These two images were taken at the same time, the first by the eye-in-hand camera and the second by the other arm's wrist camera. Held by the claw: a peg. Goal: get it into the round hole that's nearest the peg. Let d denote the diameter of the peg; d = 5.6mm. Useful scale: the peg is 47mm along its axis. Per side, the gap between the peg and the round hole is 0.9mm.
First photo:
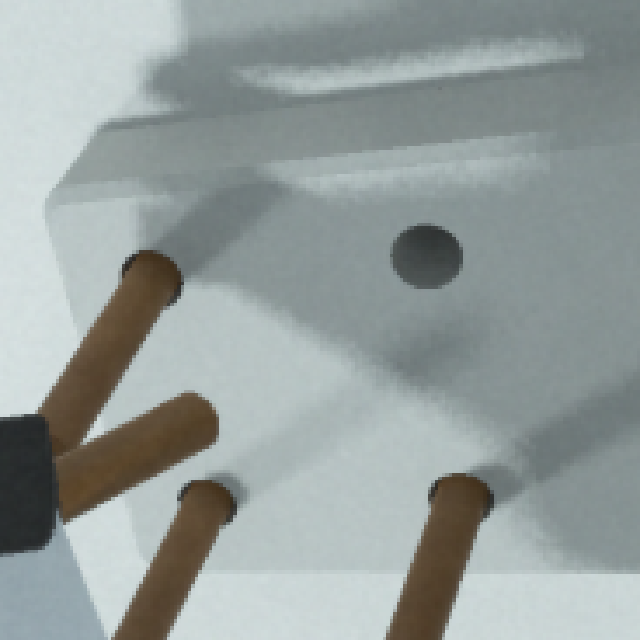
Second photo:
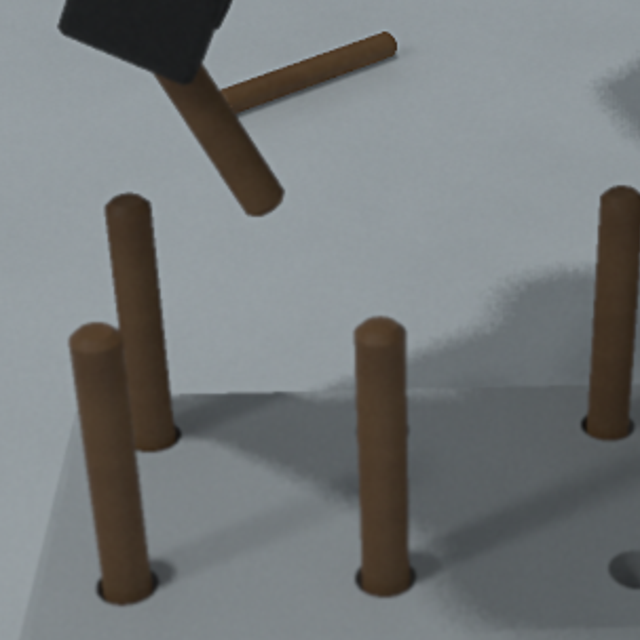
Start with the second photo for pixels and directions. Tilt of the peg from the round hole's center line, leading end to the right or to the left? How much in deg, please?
right, 29 degrees

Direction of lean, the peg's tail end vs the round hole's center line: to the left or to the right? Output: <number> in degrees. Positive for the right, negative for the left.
-29

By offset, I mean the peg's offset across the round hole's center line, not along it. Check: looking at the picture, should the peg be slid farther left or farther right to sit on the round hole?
Farther right

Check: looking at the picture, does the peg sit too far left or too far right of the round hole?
Too far left

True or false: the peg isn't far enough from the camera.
False

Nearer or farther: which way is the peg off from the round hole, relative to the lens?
Farther

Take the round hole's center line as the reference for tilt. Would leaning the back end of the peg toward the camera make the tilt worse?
No
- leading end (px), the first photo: [205, 415]
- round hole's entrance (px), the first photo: [426, 257]
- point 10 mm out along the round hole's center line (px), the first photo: [405, 307]
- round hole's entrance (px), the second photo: [382, 430]
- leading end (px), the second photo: [269, 208]
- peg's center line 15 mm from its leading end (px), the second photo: [202, 106]
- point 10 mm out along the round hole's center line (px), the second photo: [381, 368]
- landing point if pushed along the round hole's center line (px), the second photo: [282, 422]
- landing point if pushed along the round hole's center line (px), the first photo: [295, 246]
